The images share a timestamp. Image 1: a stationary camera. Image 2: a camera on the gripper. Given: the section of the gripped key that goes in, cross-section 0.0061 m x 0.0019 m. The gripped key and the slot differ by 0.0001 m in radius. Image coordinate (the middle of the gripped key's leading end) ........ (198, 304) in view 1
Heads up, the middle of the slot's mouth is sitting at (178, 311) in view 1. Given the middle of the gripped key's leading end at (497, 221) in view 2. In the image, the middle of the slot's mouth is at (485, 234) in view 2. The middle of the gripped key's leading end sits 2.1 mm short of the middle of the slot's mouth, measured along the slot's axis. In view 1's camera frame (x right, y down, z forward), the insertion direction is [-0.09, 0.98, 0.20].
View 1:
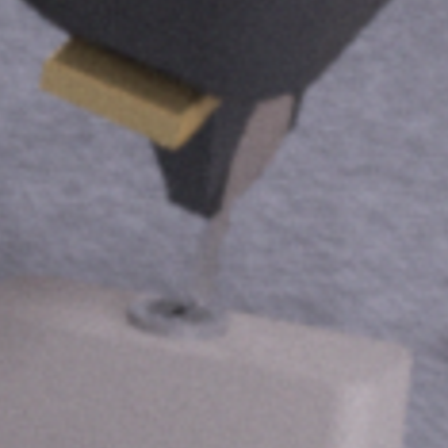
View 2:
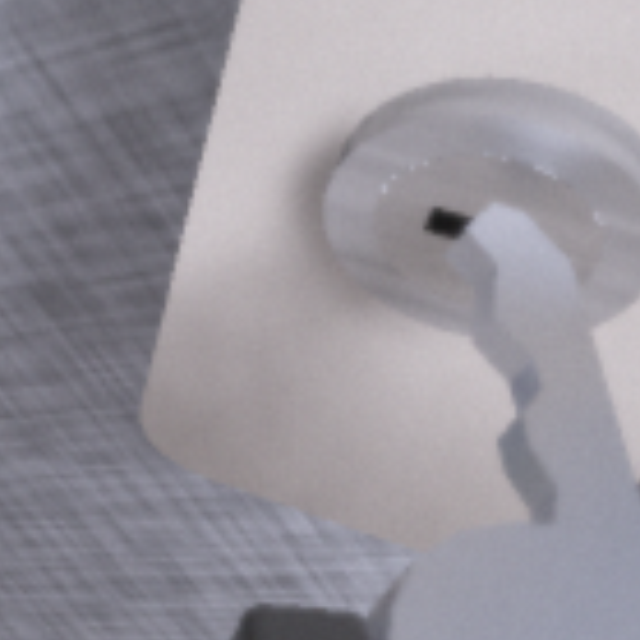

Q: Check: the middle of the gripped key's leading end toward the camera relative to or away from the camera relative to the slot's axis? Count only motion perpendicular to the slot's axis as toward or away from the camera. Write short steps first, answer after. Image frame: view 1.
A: View 1: tip at (198, 304), slot at (178, 311)
View 2: tip at (497, 221), slot at (485, 234)
Let g be the gap along the axis, d the offset away from view 1's camera, and s the offset to the right in view 1
s ≈ 3.4 mm
In view 1 it looks 1.6 mm out along the axis: 0.97 g + 0.26 d = 1.6
In view 2 it looks 0.3 mm across the axis (right is positive): -0.96 d - 0.28 s = 0.3
Solving: g = 2.0 mm, d = -1.3 mm
So: Toward
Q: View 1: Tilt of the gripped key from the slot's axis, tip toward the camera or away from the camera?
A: Away
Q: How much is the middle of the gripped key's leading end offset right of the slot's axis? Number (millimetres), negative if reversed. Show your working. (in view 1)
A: Tip at (198, 304), slot at (178, 311)
Gap along the axis ≈ 2.1 mm
Pushed straight in, it lands at (197, 315)
Its miss has a component of 19.1 px right
Scale that way ≈ 5.68 px/mm
Offset = 19.1 / 5.68 = 3.4 mm
So: 3.4
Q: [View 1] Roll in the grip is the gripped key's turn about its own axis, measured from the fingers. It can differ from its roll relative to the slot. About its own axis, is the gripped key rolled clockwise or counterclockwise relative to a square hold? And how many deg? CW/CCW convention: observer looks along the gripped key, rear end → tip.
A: Clockwise, 15 degrees
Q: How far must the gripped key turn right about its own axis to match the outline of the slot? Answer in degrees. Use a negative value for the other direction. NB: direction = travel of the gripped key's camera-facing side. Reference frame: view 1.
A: 18
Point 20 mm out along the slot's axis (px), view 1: (190, 202)
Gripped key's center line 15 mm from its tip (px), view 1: (213, 238)
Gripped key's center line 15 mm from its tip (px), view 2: (550, 421)
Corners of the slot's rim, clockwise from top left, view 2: (433, 205), (550, 239), (537, 264), (422, 229)
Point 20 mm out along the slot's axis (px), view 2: (373, 525)
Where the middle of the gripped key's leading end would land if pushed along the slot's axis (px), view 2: (508, 192)
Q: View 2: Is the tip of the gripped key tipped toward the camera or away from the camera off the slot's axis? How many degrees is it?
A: Away, 12 degrees
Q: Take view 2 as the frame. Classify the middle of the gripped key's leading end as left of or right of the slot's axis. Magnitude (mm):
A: Right, 0.3 mm
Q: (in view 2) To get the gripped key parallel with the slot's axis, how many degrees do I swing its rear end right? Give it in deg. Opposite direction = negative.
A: -22
